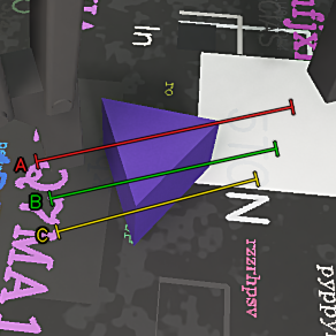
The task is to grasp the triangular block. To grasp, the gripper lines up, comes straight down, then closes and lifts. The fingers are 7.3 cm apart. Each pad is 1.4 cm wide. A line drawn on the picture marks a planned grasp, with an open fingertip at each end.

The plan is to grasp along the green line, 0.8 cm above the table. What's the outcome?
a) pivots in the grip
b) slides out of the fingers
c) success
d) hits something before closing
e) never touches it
c
